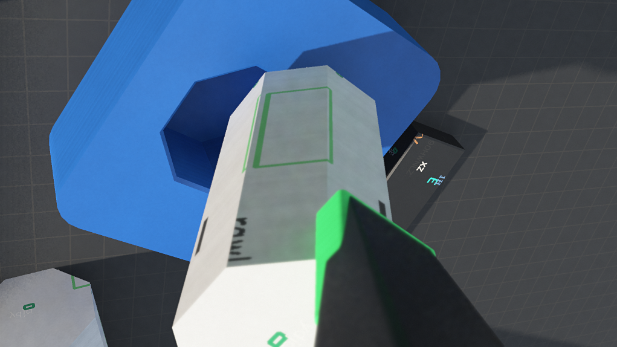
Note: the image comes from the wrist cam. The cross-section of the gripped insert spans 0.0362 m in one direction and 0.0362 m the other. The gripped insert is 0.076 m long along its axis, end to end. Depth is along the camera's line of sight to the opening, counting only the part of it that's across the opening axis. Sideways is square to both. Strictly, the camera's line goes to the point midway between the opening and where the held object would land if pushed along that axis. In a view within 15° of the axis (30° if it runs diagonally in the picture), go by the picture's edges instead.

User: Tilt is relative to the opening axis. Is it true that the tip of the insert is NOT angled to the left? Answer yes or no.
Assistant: yes
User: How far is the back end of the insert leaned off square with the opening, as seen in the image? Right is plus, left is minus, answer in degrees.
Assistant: -16.4°
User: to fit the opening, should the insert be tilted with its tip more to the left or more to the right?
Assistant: left
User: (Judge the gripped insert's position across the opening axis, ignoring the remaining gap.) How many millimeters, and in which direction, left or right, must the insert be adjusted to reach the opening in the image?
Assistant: 15.1 mm, left
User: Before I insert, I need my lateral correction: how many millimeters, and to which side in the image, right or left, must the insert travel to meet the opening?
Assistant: 15.1 mm, left
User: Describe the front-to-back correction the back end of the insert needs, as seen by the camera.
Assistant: Leaning away from the camera
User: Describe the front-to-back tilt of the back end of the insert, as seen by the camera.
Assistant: Leaning toward the camera
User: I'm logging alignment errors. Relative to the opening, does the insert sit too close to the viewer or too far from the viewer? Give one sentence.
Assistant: It sits too close to the viewer.
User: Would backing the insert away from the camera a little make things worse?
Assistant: No
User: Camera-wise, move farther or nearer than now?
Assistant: Farther
